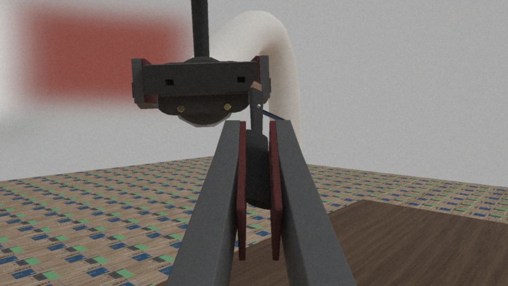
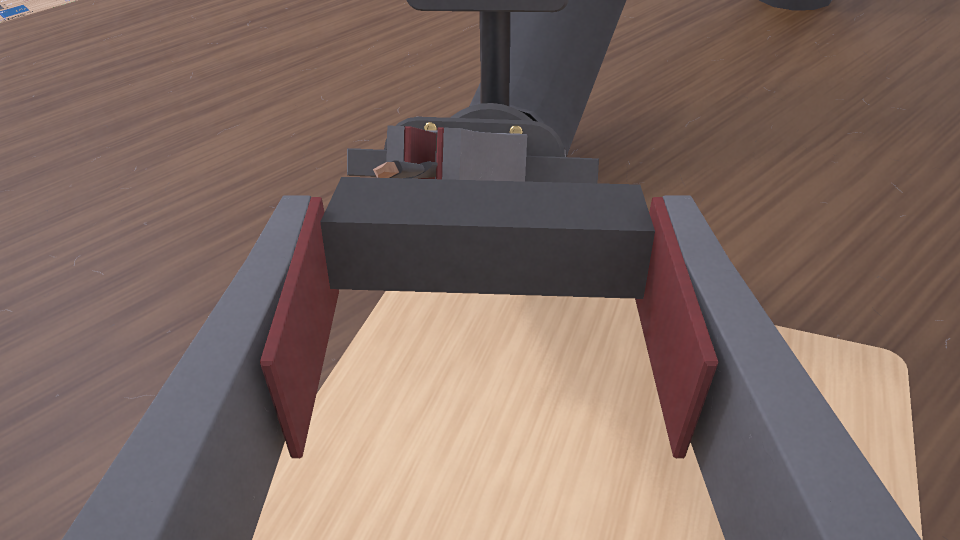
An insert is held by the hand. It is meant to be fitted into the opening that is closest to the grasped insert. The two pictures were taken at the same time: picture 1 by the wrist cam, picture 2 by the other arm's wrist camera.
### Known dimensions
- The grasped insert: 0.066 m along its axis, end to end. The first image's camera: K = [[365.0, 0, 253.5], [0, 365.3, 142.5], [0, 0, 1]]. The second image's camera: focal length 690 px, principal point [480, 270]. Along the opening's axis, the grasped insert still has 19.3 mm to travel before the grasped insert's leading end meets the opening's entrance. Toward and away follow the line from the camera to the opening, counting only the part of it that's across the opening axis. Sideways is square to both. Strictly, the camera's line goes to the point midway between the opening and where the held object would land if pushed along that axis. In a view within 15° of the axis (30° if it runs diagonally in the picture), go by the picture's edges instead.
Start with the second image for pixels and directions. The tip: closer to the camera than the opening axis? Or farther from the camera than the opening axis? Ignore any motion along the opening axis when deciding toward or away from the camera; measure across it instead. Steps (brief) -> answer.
Tip at [380, 170], opening at [389, 217]
Gap along the axis ≈ 19.3 mm
Pushed straight in, it lands at [362, 217]
Its miss has a component of 9.0 px farther from the camera
Scale that way ≈ 4.62 px/mm
Offset = 9.0 / 4.62 = 1.9 mm
Final answer: Farther
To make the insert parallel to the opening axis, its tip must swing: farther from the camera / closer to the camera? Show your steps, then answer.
Tip at [380, 170]
50 mm back along its center line: [429, 170]
If it were straight, that would be at [410, 88]
The difference has a component of 62.8 px farther from the camera
At about 3.39 px/mm, that's 62.8 / 3.39 = 18.5 mm
Its rear end leans asin(18.5 / 50) = 22° that way, so its tip points closer to the camera
Final answer: Farther
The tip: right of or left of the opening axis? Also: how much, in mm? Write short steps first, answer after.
Tip at [380, 170], opening at [389, 217]
Gap along the axis ≈ 19.3 mm
Pushed straight in, it lands at [362, 217]
Its miss has a component of 25.4 px left
Scale that way ≈ 5.5 px/mm
Offset = 25.4 / 5.5 = 4.6 mm
Final answer: 4.6 mm left
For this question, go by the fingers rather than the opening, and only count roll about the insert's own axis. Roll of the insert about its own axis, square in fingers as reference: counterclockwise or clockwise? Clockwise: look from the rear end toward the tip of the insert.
Clockwise
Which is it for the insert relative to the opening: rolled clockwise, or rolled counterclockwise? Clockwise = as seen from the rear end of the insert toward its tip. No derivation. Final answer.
Clockwise
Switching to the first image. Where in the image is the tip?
[256, 83]
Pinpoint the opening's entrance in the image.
[241, 79]
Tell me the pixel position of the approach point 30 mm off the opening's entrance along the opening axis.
[245, 85]
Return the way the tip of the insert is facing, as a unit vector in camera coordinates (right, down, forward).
[0.00, -0.63, 0.78]
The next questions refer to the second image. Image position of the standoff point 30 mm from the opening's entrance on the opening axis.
[410, 149]
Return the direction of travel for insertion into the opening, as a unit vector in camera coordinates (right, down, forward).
[-0.05, 0.56, -0.83]
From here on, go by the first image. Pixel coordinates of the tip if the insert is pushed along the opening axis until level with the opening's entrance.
[252, 80]
